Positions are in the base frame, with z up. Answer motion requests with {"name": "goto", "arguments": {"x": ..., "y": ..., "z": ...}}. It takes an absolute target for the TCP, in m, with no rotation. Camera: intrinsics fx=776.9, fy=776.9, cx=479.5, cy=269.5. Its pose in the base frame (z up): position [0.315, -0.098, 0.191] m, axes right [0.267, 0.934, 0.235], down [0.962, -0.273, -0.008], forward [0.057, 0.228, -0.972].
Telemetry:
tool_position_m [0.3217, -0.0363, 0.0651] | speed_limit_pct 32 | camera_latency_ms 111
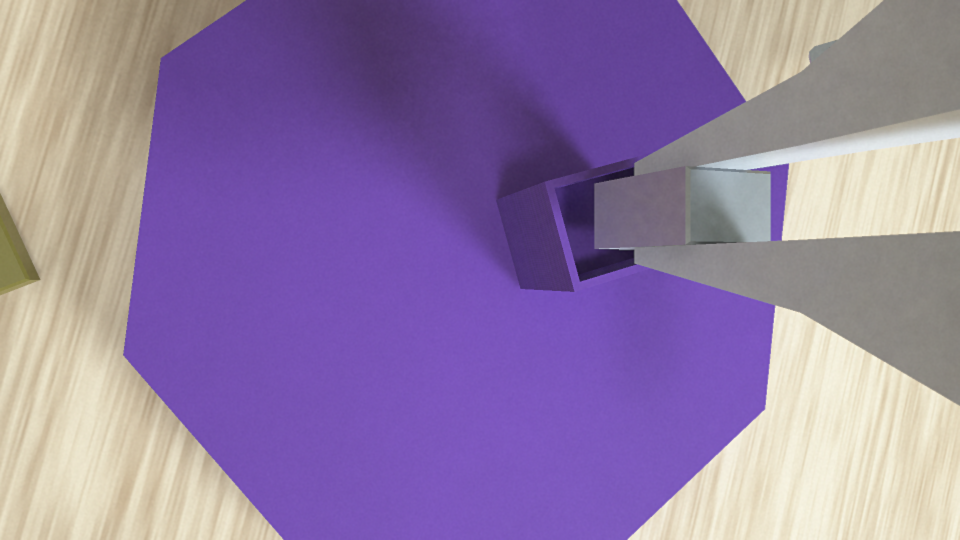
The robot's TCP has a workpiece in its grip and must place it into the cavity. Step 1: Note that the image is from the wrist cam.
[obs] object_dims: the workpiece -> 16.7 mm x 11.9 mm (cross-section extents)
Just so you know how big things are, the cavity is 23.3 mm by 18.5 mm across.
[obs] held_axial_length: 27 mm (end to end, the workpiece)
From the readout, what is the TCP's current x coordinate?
0.3217

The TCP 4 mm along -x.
{"name": "goto", "arguments": {"x": 0.3177, "y": -0.0363, "z": 0.0651}}

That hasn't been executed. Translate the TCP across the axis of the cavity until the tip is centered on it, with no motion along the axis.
{"name": "goto", "arguments": {"x": 0.3217, "y": -0.0360, "z": 0.0651}}
